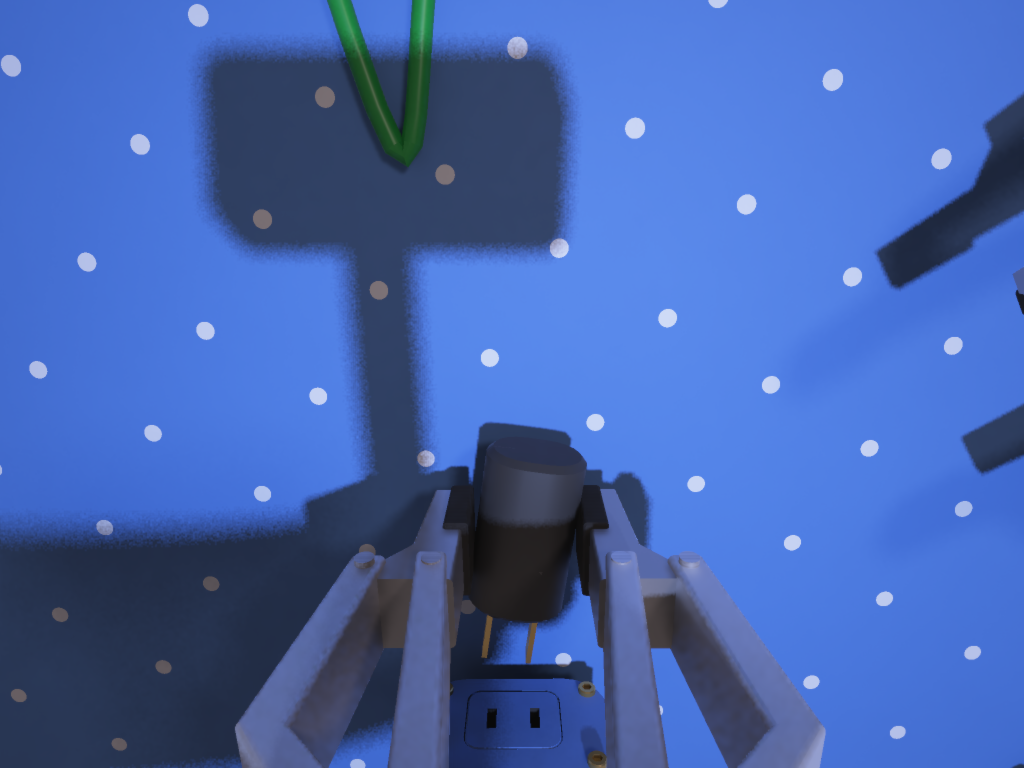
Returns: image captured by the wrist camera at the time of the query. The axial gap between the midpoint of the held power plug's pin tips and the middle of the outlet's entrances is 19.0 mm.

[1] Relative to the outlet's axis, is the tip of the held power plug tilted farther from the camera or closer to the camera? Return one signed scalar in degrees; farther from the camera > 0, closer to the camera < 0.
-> 0
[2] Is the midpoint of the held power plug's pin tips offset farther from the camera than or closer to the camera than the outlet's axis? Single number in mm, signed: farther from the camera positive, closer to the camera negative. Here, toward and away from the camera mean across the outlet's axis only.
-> 3.6
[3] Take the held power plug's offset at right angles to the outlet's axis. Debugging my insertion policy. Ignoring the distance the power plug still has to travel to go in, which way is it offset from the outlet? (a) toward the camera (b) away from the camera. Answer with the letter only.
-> b
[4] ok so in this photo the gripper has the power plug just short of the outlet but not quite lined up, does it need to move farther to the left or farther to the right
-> farther to the right
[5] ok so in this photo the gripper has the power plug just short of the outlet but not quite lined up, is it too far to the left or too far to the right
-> too far to the left
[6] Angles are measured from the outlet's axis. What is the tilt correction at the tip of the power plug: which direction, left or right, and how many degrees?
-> Right, 8°
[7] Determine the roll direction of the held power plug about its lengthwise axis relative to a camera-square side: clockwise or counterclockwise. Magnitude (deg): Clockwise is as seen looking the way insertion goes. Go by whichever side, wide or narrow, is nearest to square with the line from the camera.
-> Counterclockwise, 4°
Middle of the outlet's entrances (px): (513, 718)
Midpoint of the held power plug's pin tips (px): (506, 654)
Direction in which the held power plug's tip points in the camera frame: [-0.13, 0.96, 0.25]
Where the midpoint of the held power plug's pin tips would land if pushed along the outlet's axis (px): (507, 709)
